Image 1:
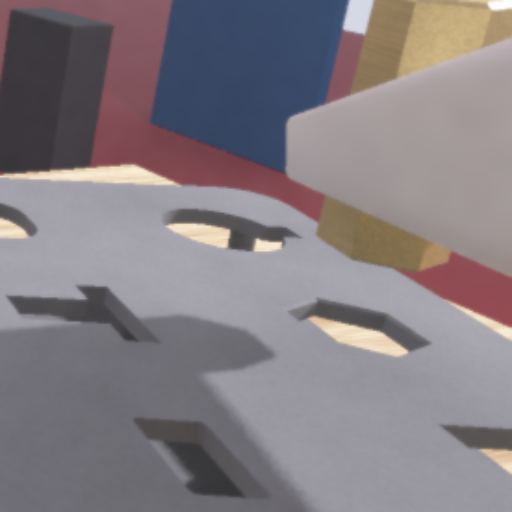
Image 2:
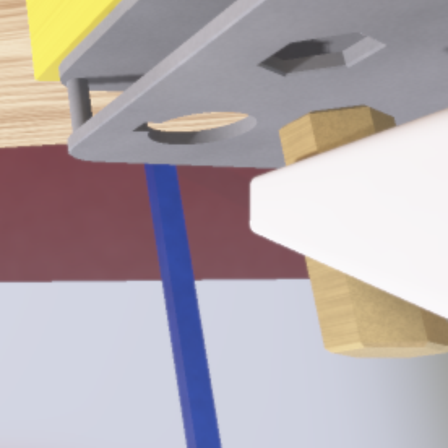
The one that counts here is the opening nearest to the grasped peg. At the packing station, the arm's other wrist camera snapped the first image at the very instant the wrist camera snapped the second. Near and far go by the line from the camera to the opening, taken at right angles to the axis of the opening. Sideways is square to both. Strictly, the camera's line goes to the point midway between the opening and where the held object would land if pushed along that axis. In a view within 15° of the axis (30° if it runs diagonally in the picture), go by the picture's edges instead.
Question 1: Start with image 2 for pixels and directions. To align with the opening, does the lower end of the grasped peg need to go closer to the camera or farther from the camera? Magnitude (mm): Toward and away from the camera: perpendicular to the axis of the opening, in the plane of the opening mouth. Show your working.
Image 2: tip at (333, 120), opening at (319, 55)
Image 1: tip at (378, 252), opening at (354, 325)
Let g be the gap along the axis, d the offset away from image 2's camera, and s the offset to the right in image 2
s ≈ -0.1 mm
In image 2 it looks 12.1 mm out along the axis: 0.93 g + 0.37 d = 12.1
In image 1 it looks 0.6 mm across the axis (right is positive): -0.97 d - 0.26 s = 0.6
Solving: g = 13.2 mm, d = -0.6 mm
So: Farther, 0.6 mm
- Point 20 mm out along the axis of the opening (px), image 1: (384, 211)
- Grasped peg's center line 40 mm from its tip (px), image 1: (444, 5)
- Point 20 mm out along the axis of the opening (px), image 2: (343, 155)
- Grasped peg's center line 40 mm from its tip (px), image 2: (385, 341)
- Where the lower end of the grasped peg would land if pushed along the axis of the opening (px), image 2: (318, 54)
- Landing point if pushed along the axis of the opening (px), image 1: (359, 326)
